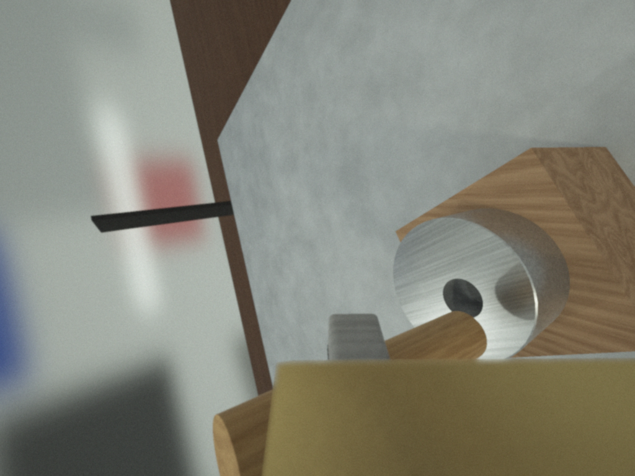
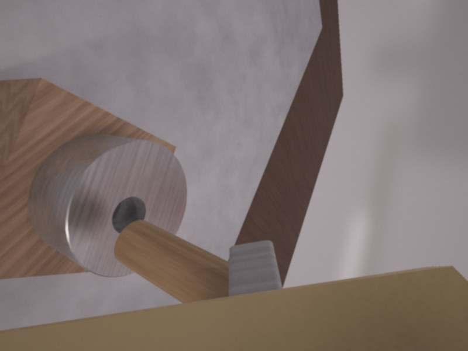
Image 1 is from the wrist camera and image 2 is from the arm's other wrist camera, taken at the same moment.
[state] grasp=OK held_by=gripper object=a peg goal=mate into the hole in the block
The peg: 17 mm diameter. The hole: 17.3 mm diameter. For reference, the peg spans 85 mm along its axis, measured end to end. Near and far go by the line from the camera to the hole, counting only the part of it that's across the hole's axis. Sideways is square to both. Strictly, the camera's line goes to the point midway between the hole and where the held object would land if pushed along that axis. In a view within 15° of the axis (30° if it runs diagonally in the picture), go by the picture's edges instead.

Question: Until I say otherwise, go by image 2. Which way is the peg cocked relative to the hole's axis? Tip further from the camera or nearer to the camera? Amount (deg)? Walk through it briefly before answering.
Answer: If it were straight, the peg would be seen about 44° from end-on
It's seen about 49° from end-on
Its tail end leans 49 - 44 = 5° further from the camera, so its tip points nearer to the camera
So: 5° nearer

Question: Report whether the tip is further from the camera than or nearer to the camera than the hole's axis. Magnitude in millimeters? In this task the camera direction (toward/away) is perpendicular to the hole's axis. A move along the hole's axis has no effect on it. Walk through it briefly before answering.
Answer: Image 2: tip at [134, 241], hole at [130, 215]
Image 1: tip at [461, 334], hole at [461, 298]
Let g be the gap along the axis, d the offset away from image 2's camera, and s the offset downward in image 2
s ≈ 8.6 mm
In image 2 it looks 5.6 mm out along the axis: 0.65 g + 0.76 d - 0.04 s = 5.6
In image 1 it looks 7.2 mm out along the axis: 0.59 g - 0.34 d - 0.73 s = 7.2
Solving: g = 18.3 mm, d = -7.8 mm
So: 7.8 mm nearer

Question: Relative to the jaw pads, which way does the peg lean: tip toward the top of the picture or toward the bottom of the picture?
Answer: Up

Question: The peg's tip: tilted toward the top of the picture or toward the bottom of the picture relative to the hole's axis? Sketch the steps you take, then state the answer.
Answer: Tip at [134, 241]
30 mm back along its center line: [196, 276]
If it were straight, that would be at [195, 270]
The difference has a component of 5.8 px toward the bottom of the picture
At about 3.4 px/mm, that's 5.8 / 3.4 = 1.7 mm
Its tail end leans asin(1.7 / 30) = 3° that way, so its tip points toward the top of the picture
So: Up
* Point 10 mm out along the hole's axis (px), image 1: [448, 305]
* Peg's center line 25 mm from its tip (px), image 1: [420, 357]
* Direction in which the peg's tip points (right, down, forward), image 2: [-0.85, -0.26, 0.46]
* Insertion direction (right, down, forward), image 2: [-0.84, -0.17, 0.51]
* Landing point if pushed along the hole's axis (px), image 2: [106, 228]
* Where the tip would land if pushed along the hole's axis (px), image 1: [487, 318]

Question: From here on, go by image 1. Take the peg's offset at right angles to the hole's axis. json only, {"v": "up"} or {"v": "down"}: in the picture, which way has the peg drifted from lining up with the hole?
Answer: {"v": "down"}

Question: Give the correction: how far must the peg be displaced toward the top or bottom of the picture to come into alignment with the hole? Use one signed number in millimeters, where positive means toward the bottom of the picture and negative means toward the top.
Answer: -10.9 mm
